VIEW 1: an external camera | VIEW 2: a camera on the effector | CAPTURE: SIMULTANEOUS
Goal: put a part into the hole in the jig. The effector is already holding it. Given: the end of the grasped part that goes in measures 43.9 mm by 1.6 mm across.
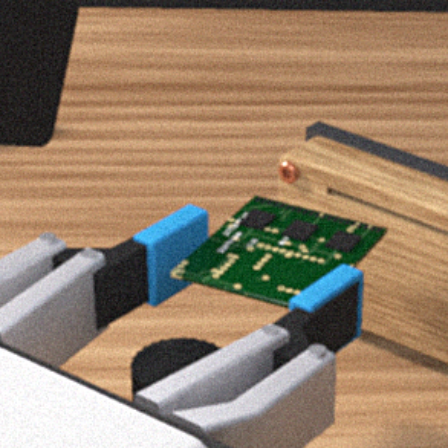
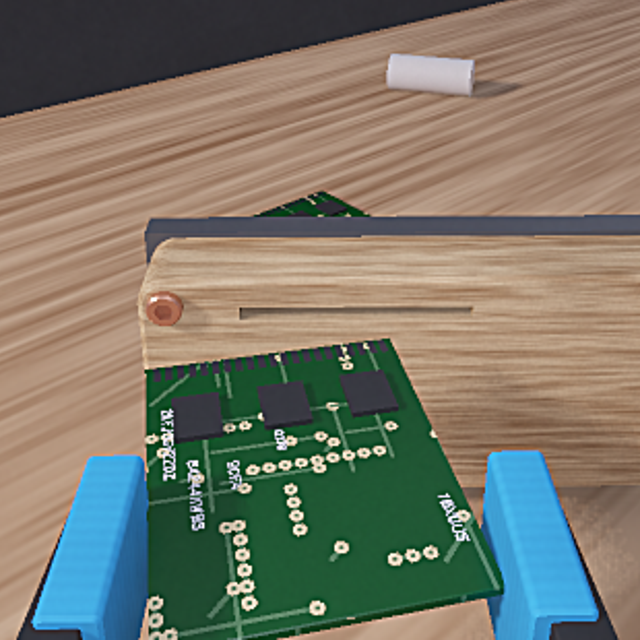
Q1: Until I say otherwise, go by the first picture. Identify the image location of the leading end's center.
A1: [320, 213]

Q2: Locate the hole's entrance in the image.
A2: [387, 212]

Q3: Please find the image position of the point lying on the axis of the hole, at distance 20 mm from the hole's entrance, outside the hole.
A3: [349, 237]

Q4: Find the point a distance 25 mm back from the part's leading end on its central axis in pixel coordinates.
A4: [284, 249]

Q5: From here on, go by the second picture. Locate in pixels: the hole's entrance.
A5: [356, 313]

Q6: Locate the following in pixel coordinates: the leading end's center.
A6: [270, 356]

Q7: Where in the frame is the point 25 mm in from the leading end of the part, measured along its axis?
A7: [295, 455]

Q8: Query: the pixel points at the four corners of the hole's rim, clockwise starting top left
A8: [239, 307], [473, 306], [472, 318], [239, 320]

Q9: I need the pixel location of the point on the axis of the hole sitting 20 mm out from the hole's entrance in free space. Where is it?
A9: [362, 380]

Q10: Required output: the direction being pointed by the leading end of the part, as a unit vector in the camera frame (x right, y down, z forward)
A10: [-0.21, -0.37, 0.90]

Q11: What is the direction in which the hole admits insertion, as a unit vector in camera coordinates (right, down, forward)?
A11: [-0.02, -0.38, 0.92]

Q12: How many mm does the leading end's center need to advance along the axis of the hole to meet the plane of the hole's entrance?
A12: 12.4 mm

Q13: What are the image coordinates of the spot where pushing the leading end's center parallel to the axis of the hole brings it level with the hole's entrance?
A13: [273, 316]

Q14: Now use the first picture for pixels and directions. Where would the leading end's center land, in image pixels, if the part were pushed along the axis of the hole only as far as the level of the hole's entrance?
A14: [344, 198]

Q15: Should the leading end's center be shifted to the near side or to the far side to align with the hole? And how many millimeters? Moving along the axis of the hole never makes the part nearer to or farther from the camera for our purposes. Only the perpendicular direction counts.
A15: 11.9 mm to the near side

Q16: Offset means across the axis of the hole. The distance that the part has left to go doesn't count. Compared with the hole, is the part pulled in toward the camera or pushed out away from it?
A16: Pushed out

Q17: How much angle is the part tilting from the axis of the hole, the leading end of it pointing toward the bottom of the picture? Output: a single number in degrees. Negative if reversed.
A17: -7.5

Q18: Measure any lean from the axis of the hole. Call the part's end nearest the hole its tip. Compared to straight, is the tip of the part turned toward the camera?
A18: No

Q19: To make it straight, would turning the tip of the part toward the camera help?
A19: Yes
